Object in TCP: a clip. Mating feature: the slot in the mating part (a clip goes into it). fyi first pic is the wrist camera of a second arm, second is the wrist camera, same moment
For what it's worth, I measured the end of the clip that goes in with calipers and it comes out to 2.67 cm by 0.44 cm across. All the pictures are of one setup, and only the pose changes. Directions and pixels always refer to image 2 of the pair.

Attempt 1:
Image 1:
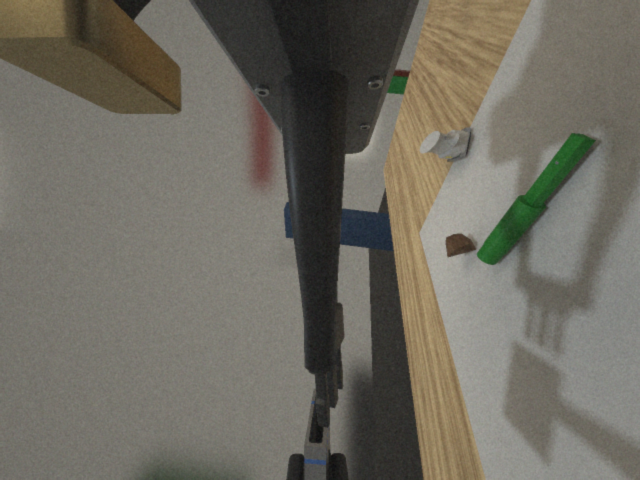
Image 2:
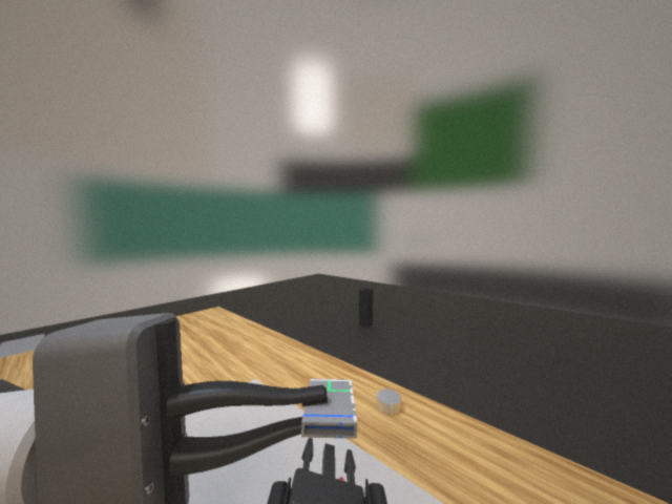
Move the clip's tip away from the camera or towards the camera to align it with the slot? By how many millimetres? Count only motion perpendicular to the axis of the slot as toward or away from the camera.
5.8 mm towards
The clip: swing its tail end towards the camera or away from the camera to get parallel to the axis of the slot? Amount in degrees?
3 degrees away
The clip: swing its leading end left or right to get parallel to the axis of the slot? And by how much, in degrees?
0 degrees
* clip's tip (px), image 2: [329, 448]
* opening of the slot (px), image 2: [329, 430]

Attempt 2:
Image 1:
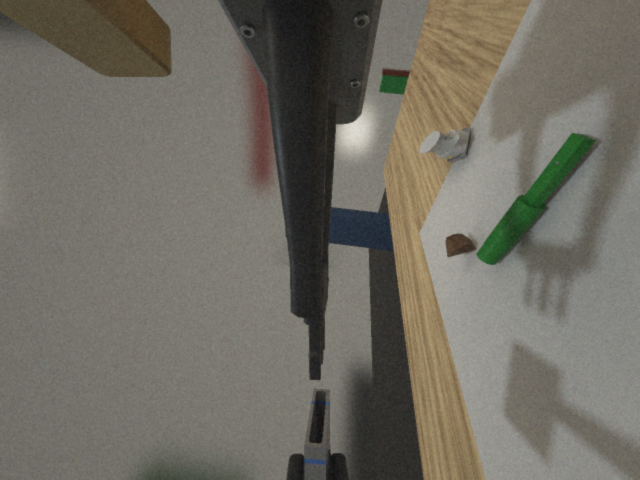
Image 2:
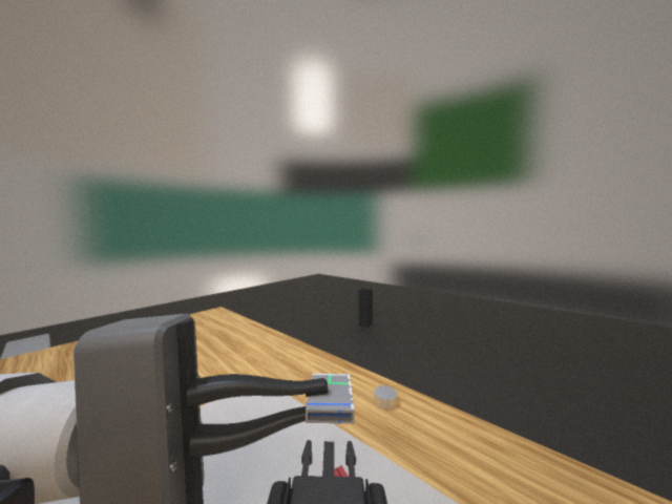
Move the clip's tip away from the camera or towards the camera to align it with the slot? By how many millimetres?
0.0 mm
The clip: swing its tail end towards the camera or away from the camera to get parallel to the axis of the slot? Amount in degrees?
0 degrees
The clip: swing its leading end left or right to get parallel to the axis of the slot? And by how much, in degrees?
0 degrees
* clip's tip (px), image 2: [329, 444]
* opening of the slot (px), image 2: [329, 416]

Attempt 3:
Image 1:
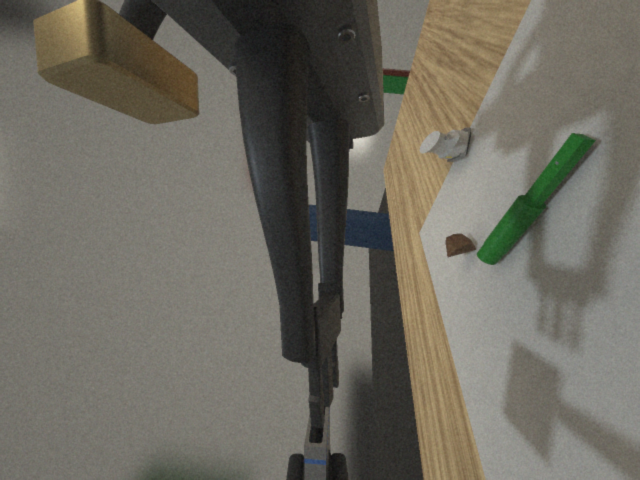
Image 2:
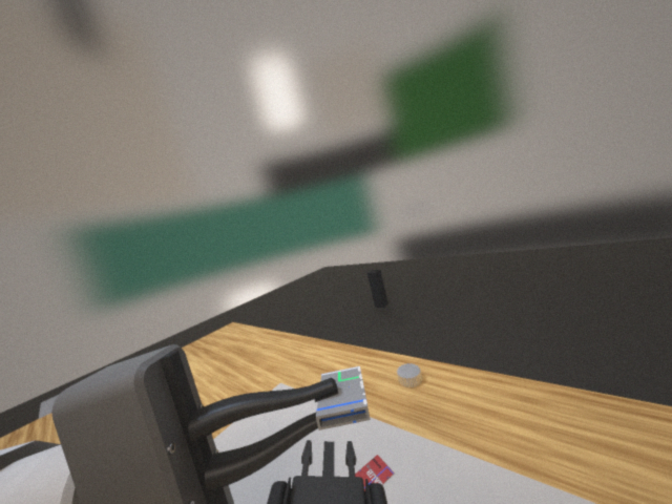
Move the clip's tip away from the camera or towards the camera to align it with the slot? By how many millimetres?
5.8 mm towards
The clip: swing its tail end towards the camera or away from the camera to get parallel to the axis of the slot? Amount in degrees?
2 degrees away
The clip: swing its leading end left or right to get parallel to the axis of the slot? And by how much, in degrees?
1 degree right
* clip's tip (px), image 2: [329, 444]
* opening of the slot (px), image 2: [343, 418]
